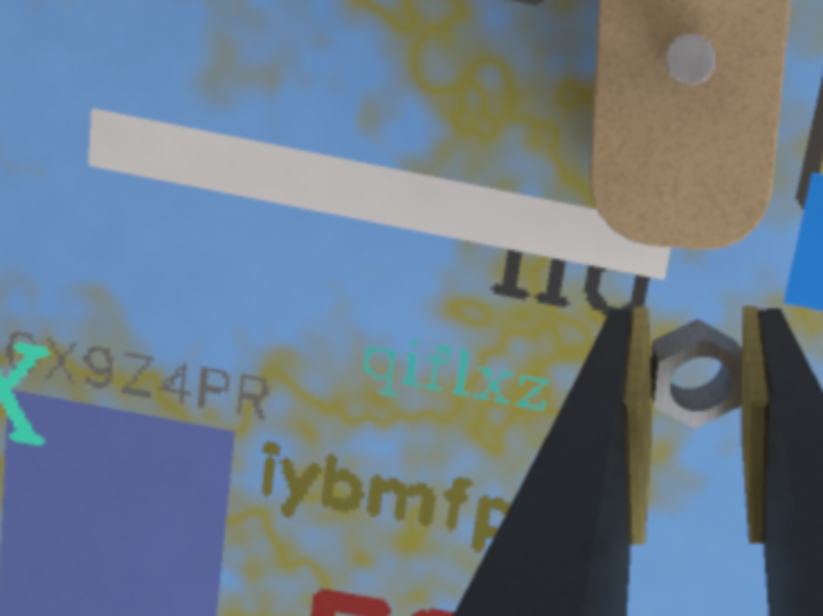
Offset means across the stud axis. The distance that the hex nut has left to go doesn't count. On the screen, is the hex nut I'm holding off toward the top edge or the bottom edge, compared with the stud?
bottom
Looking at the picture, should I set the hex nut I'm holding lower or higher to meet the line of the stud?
higher
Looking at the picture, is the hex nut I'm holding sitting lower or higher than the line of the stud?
lower
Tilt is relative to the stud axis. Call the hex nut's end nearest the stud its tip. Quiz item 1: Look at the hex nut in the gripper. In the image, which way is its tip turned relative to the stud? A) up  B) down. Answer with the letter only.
A
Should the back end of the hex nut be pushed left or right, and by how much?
Left, 11°
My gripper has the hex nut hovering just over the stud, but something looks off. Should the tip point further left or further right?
Further right.
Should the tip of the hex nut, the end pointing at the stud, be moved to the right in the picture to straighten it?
Yes
